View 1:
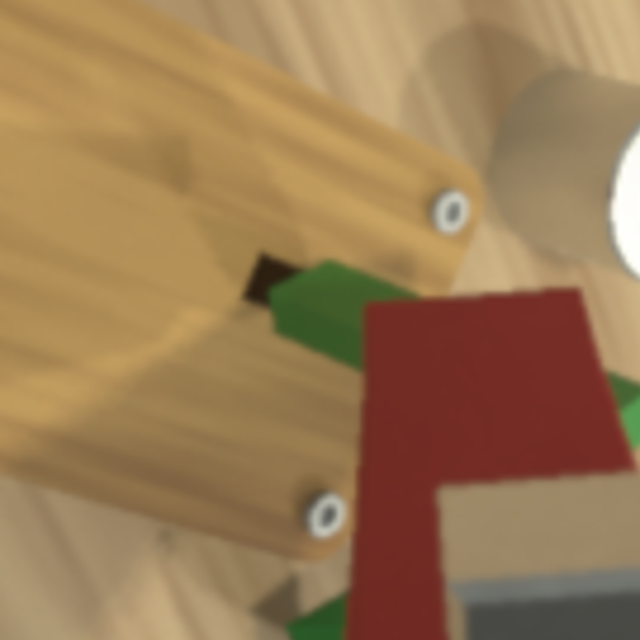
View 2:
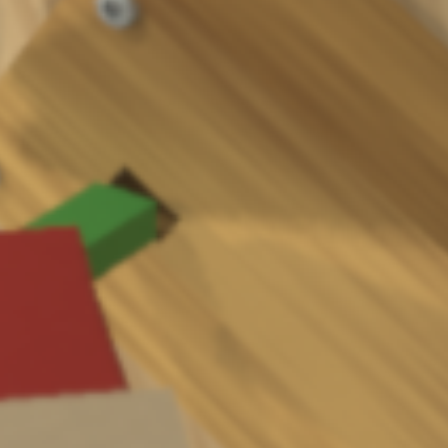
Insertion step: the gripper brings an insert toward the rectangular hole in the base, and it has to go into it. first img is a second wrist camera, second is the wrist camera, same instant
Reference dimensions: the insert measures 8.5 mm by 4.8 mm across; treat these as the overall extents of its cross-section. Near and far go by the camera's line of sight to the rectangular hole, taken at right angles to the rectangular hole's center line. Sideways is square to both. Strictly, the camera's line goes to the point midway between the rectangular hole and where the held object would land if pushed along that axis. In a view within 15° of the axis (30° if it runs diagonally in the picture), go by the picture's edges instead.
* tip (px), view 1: (301, 295)
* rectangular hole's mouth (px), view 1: (282, 287)
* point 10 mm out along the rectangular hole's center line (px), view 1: (340, 314)
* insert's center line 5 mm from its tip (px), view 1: (335, 309)
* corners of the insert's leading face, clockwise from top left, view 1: (268, 290), (329, 257), (332, 299), (273, 333)
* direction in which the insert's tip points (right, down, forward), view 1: [-0.73, -0.14, 0.67]
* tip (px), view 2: (126, 210)
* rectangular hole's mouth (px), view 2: (141, 204)
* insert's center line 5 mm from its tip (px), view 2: (99, 227)
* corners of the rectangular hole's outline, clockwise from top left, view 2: (124, 166), (181, 220), (158, 242), (103, 189)
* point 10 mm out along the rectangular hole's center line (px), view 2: (98, 250)
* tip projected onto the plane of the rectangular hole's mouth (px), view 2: (136, 199)
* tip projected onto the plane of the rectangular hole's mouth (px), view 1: (288, 289)
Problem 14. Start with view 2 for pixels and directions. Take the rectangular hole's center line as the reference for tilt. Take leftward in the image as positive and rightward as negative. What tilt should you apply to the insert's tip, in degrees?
9.1°
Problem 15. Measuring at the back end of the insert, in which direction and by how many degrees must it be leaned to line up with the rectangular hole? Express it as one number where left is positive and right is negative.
-9.1°
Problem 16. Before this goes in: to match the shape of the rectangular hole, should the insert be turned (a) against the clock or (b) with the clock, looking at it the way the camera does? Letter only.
b
